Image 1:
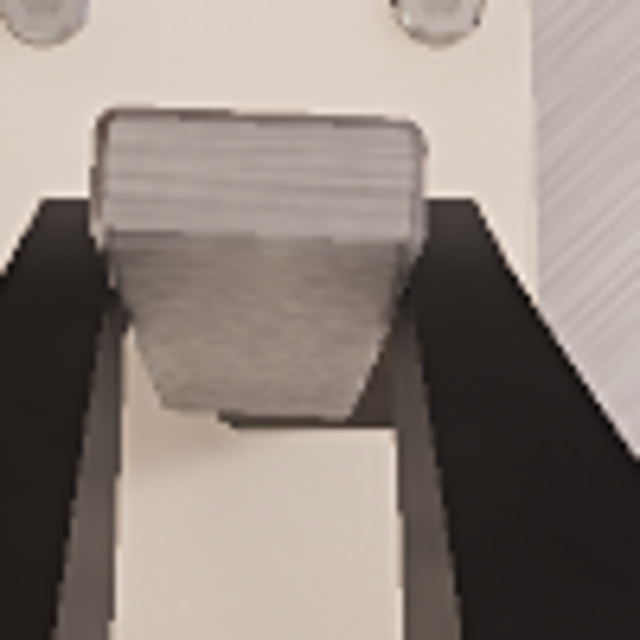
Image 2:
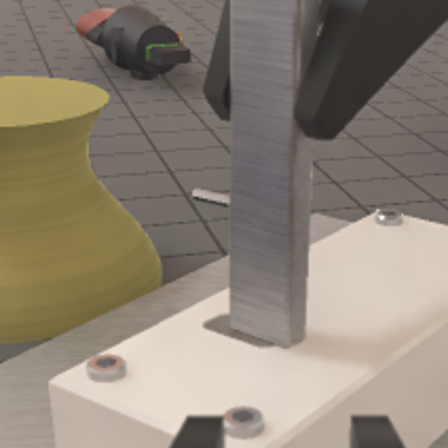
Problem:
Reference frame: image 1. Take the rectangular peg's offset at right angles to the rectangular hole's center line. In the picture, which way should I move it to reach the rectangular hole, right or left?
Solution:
right
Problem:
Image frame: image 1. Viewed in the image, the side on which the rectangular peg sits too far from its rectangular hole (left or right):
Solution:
Left
